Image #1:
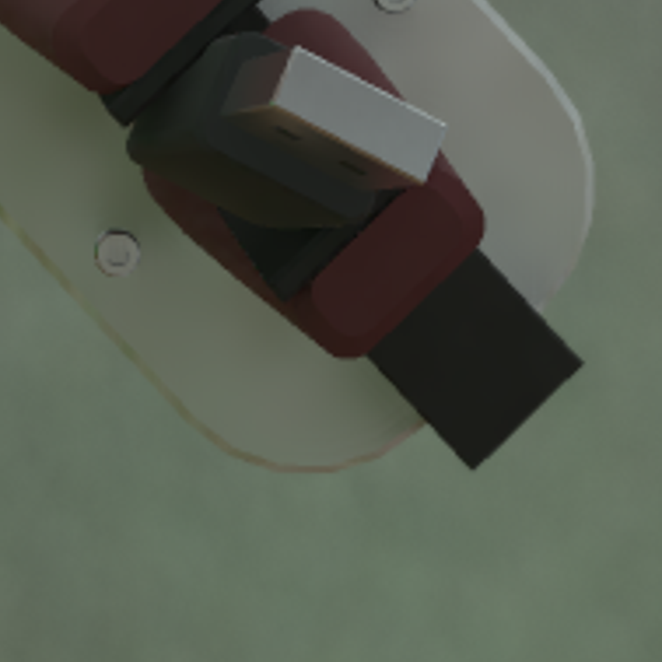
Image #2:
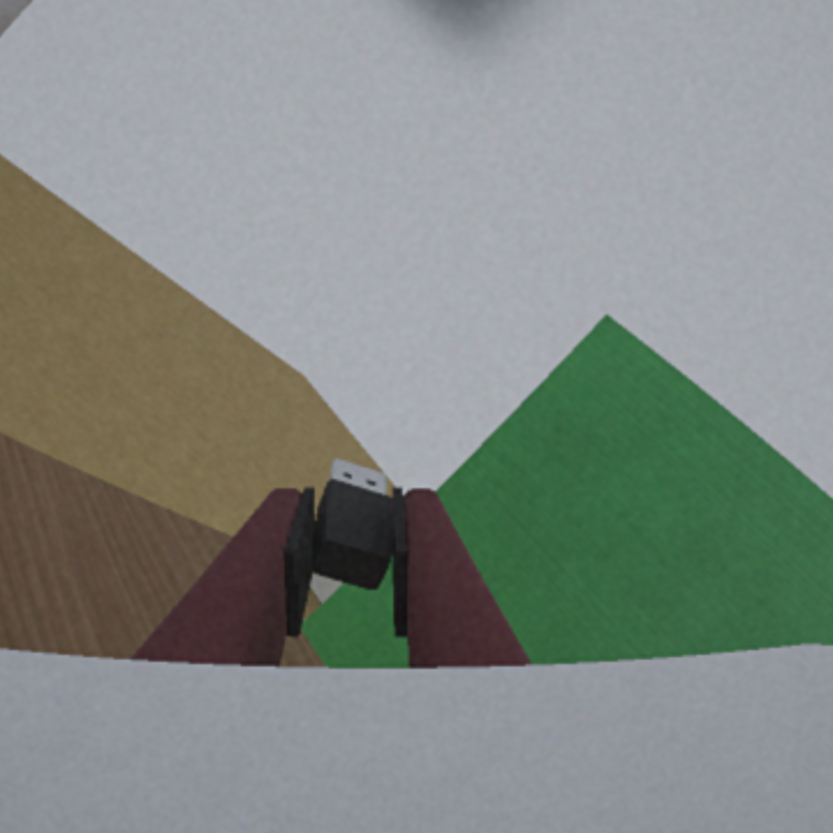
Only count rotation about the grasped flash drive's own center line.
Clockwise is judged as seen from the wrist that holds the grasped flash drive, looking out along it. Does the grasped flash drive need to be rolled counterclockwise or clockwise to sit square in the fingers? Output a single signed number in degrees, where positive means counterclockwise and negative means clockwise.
+20
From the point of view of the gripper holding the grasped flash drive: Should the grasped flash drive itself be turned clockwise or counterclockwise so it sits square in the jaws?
Counterclockwise
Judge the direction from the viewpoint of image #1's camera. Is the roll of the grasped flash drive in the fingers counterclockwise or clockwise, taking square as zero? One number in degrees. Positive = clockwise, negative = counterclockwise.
-20
